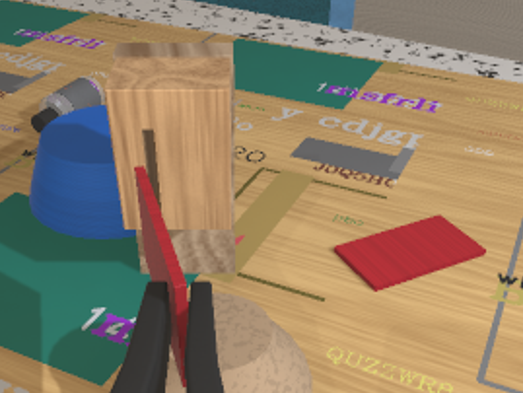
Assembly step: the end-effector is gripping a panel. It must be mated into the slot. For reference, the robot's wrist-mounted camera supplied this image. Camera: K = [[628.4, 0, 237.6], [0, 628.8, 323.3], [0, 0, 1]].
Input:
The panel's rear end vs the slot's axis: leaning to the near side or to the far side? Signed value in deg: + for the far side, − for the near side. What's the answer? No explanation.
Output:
-6
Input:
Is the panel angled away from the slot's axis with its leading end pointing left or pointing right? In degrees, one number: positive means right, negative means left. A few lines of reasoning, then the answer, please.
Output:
Leading end at [144, 214]
50 mm back along its center line: [178, 320]
If it were straight, that would be at [121, 331]
The difference has a component of 54.1 px right
At about 4.32 px/mm, that's 54.1 / 4.32 = 12.5 mm
Its rear end leans asin(12.5 / 50) = 14° that way, so its leading end points left
So: -14
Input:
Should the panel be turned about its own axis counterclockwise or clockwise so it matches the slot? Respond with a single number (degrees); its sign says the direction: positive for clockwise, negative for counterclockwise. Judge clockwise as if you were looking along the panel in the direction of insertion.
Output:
0
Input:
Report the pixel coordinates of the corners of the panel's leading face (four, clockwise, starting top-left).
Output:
[134, 166], [143, 165], [154, 256], [145, 258]
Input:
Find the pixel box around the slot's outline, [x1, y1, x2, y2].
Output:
[141, 129, 162, 218]
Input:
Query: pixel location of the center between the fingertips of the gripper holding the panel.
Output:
[181, 308]
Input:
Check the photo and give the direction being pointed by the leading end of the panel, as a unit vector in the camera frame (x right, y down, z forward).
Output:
[-0.27, -0.62, 0.73]
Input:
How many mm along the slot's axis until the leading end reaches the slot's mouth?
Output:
22.8 mm
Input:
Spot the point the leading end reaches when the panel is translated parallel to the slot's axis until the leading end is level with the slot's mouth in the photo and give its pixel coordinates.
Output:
[152, 175]
